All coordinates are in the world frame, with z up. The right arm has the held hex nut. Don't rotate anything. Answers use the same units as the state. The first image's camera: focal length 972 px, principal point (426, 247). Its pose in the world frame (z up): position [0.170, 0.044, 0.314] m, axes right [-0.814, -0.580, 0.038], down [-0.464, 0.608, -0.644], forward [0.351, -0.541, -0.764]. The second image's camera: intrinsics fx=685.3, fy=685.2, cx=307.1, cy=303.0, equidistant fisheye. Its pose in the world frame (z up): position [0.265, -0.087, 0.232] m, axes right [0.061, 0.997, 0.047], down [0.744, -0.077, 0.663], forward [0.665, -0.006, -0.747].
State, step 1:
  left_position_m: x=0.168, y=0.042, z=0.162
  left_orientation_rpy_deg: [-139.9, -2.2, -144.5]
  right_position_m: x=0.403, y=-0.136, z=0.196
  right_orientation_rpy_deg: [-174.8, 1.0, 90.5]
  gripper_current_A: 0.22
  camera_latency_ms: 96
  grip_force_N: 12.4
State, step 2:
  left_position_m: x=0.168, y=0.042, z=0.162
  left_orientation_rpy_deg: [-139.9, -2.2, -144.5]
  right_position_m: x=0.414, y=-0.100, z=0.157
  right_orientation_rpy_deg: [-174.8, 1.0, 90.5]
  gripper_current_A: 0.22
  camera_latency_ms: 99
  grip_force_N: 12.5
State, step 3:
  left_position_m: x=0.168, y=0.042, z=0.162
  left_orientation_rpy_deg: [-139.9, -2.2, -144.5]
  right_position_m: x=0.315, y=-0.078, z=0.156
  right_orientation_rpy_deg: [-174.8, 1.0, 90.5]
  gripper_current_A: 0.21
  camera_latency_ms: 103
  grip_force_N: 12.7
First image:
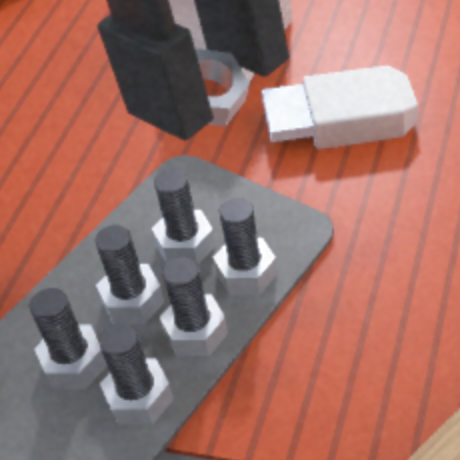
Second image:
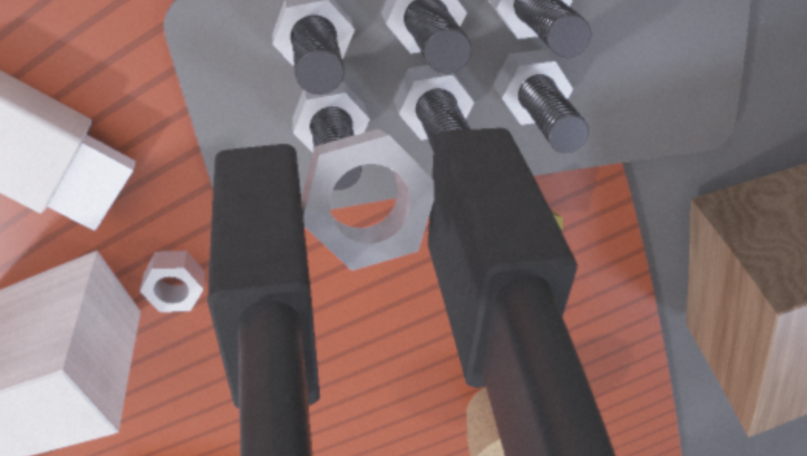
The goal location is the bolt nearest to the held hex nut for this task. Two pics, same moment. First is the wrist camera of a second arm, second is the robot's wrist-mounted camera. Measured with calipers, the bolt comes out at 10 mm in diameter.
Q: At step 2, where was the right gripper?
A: x=0.414, y=-0.100, z=0.157

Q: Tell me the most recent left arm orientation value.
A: [-139.9, -2.2, -144.5]

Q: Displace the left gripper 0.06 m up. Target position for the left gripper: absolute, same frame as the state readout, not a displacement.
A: x=0.168, y=0.042, z=0.222
